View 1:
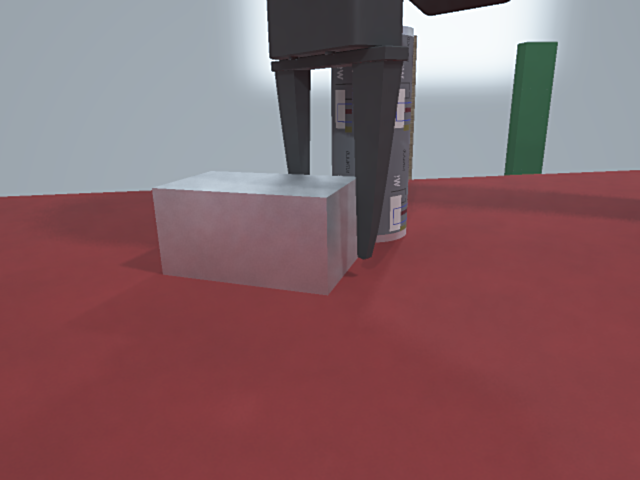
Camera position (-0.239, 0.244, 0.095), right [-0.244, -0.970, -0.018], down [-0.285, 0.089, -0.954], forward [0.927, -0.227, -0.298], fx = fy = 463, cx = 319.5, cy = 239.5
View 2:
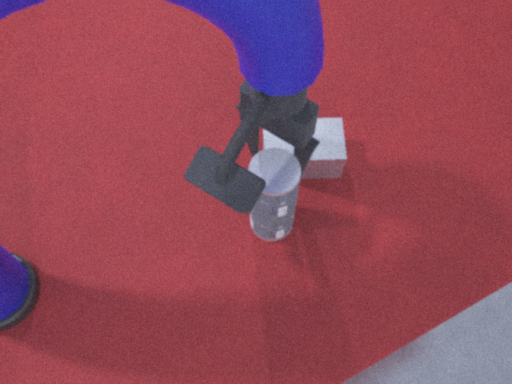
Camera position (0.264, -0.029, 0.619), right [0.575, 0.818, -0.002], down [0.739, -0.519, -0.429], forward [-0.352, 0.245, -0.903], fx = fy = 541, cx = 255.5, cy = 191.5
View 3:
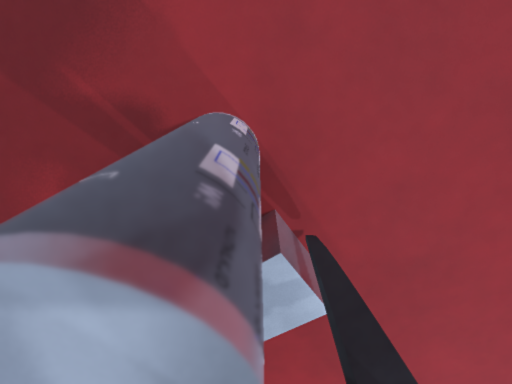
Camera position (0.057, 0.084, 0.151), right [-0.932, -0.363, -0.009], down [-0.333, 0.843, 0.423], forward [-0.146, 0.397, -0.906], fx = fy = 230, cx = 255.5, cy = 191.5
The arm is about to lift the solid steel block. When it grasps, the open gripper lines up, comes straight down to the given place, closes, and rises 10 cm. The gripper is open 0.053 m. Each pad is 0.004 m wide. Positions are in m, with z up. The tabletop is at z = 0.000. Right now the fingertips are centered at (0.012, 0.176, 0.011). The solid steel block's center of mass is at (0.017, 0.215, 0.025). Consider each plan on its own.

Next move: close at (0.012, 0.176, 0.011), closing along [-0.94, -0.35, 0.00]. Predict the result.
It slips out as the fingers close.

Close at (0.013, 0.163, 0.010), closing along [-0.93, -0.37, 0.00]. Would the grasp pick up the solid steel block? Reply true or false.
false
